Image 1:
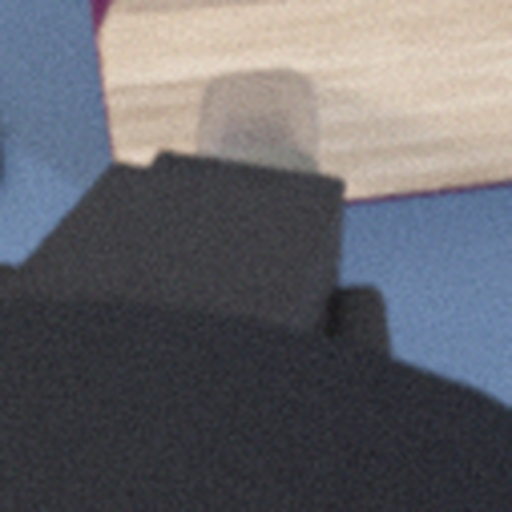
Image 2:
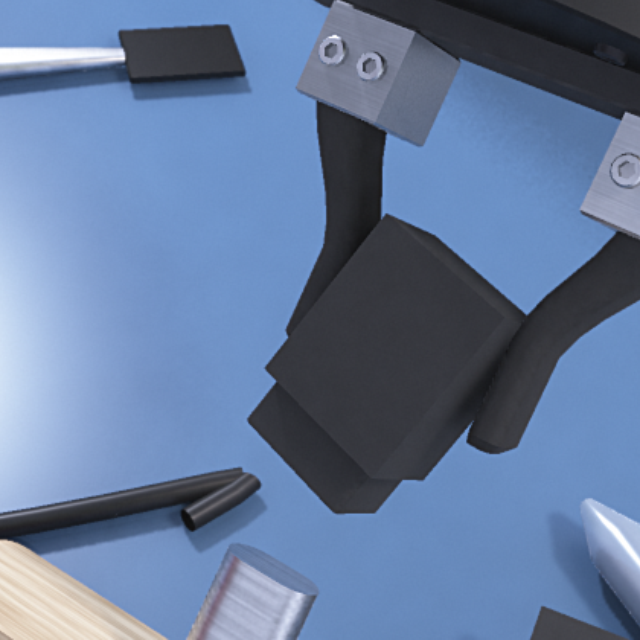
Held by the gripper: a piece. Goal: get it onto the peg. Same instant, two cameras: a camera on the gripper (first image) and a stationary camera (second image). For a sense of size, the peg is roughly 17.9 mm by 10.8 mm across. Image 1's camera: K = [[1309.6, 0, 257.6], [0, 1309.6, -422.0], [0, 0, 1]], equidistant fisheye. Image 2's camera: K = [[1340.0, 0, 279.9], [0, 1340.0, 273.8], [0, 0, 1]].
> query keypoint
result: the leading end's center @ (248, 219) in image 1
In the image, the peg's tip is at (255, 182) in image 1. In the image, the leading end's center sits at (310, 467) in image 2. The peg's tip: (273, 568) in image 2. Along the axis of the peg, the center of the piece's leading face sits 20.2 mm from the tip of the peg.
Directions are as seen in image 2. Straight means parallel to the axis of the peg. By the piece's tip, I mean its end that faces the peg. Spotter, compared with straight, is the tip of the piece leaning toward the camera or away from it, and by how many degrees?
Away from the camera, 4.8°
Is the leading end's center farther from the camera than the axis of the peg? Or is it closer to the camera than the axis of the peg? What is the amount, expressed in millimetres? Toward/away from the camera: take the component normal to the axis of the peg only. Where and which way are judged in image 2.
closer, 5 mm
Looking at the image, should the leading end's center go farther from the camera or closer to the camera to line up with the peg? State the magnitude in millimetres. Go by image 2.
farther, 5 mm
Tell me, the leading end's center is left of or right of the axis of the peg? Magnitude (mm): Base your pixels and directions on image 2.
left, 2 mm
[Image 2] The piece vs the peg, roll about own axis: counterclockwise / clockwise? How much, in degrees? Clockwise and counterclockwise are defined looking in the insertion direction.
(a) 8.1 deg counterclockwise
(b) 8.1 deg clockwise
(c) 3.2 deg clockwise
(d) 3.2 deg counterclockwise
b
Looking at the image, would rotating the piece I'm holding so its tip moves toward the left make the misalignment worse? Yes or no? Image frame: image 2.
Yes
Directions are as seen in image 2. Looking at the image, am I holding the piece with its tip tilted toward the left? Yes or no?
Yes
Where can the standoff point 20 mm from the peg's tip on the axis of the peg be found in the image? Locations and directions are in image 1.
(252, 253)
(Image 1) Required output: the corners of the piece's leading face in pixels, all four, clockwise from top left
(157, 145), (347, 175), (339, 288), (155, 257)
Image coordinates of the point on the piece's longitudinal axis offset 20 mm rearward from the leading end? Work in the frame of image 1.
(196, 303)
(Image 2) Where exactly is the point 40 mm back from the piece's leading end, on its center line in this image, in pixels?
(459, 284)
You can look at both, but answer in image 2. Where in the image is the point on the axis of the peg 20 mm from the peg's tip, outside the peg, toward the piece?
(320, 466)
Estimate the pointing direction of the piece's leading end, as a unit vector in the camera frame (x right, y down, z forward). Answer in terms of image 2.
[-0.60, 0.77, 0.20]
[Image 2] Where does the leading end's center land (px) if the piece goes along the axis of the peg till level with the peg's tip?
(262, 572)
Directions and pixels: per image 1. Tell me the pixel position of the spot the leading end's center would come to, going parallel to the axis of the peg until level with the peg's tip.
(251, 149)
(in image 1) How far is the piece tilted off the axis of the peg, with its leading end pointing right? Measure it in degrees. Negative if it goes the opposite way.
14.5
